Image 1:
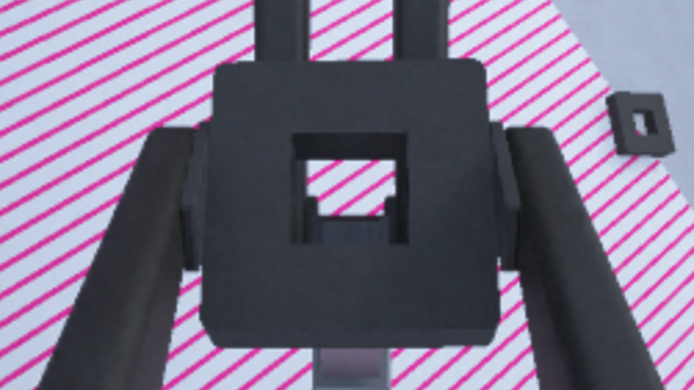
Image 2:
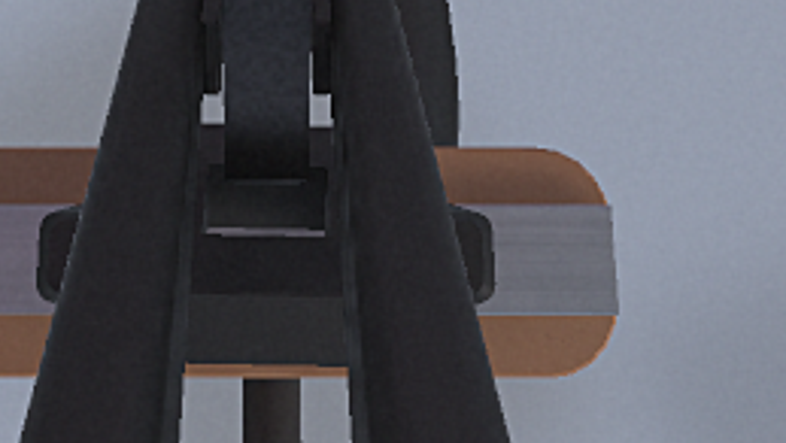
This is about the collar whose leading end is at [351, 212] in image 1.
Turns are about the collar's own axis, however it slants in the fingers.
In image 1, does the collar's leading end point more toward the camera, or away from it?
away
